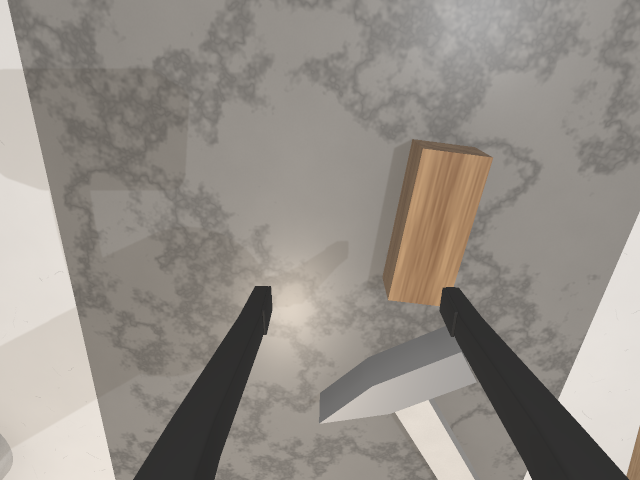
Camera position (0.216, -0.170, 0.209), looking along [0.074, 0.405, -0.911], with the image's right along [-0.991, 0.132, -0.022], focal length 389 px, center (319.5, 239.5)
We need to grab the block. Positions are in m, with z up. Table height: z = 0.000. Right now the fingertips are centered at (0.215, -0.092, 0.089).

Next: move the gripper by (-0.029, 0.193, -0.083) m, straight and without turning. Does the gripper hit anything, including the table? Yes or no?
Yes
